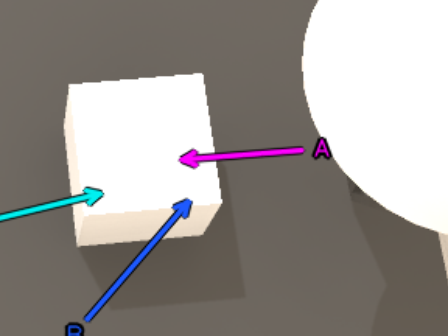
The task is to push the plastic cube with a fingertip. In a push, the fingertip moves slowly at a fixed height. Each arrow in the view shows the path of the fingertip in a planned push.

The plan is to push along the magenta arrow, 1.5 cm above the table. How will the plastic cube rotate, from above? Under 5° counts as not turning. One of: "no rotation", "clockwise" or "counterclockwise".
no rotation
